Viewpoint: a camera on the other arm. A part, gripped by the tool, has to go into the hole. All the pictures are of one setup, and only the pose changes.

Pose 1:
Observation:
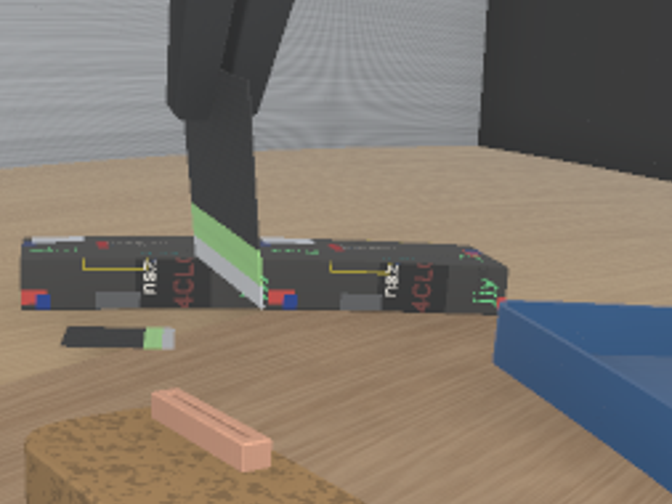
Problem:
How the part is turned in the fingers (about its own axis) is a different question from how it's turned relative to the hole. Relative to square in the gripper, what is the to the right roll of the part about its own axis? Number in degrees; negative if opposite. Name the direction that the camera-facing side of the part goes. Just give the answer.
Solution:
1
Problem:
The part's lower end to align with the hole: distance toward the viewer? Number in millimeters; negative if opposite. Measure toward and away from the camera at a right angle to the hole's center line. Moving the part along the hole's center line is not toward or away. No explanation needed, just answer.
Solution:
-0.2

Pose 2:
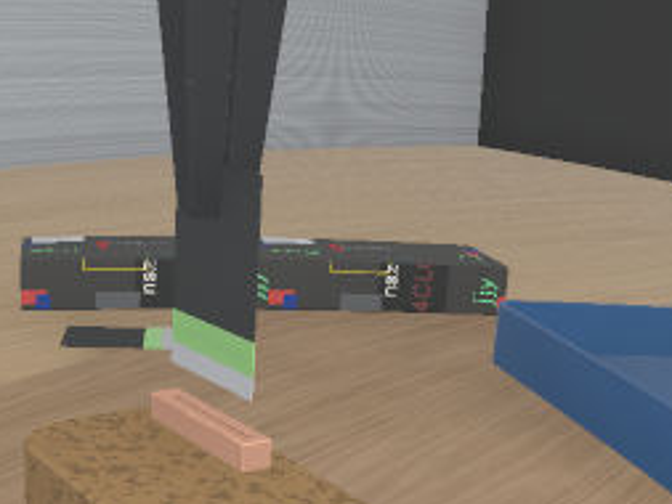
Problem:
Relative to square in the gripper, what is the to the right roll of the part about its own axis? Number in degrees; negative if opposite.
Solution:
0
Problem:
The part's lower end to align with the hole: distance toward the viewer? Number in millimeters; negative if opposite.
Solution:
0.0

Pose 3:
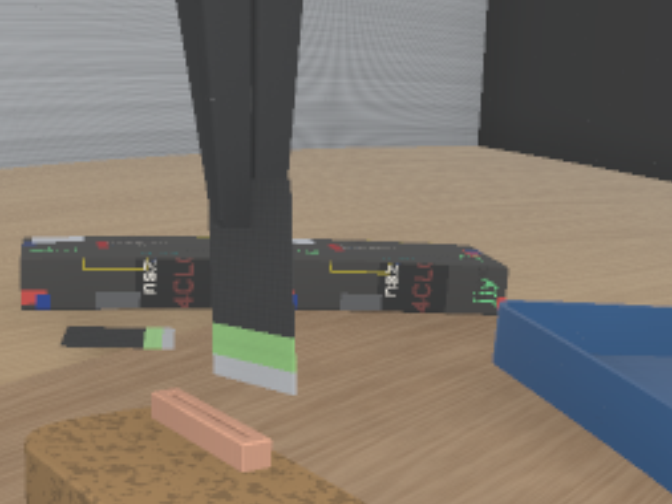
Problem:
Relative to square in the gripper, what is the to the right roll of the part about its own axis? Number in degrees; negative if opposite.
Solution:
4
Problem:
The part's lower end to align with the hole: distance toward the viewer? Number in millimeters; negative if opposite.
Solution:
9.8

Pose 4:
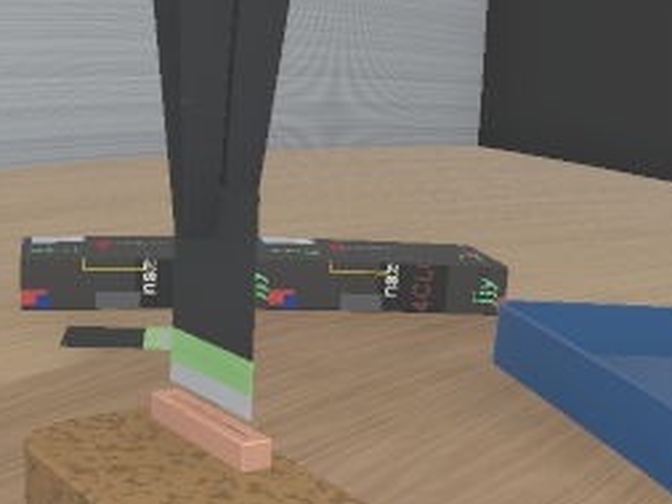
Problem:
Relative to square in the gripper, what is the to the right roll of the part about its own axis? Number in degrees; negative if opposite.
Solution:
4
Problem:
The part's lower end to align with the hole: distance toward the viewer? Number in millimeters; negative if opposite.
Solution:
0.0

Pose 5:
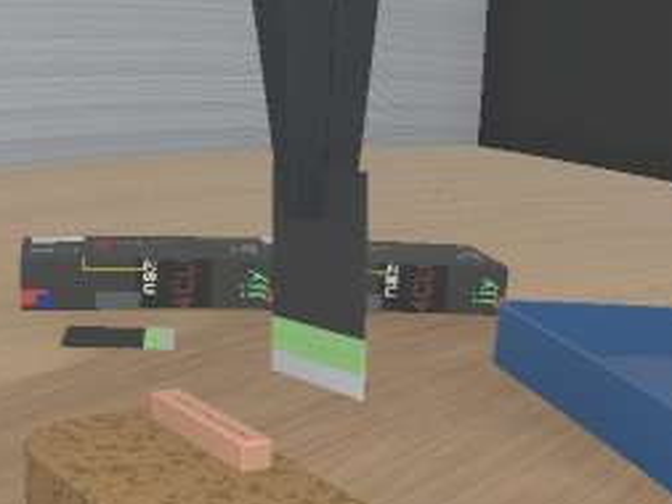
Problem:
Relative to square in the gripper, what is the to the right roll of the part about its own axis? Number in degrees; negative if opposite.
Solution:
0
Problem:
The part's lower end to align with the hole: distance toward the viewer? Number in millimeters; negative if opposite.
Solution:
0.0

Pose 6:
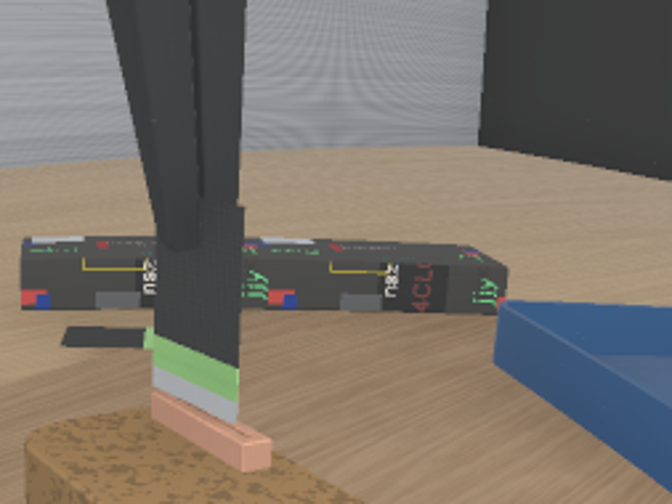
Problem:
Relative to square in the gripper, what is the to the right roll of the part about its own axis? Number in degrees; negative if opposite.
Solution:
3
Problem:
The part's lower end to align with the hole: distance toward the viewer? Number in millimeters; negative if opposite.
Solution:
4.4

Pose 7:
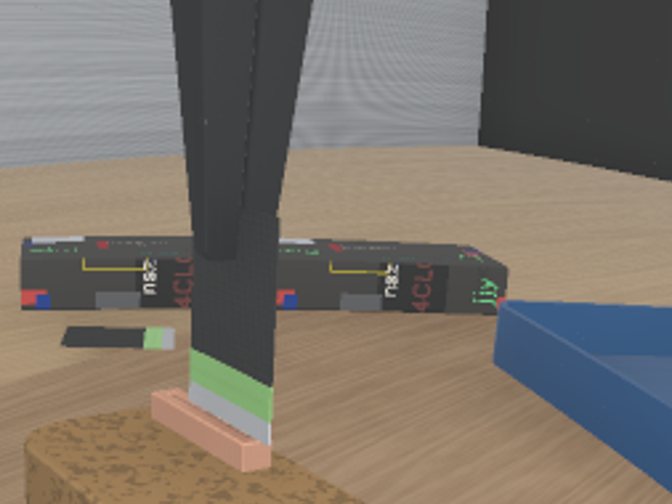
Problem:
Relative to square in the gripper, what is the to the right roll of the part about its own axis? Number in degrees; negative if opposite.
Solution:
0
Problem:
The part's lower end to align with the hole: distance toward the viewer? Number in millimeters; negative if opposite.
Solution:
-4.5

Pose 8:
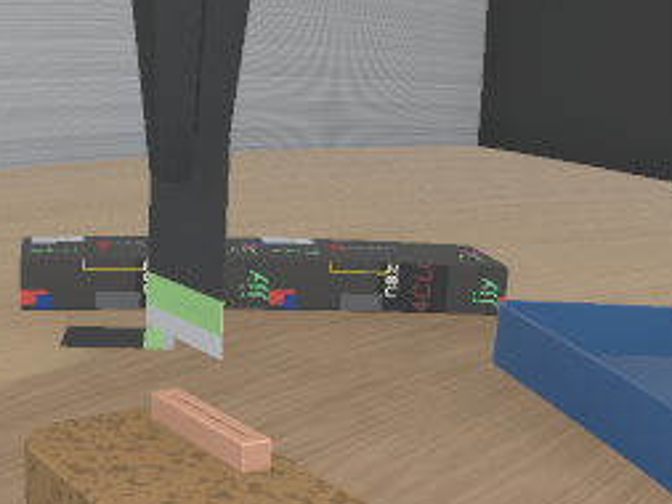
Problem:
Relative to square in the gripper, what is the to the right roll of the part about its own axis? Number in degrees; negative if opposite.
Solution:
0
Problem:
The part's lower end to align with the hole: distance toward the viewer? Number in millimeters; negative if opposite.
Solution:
7.5
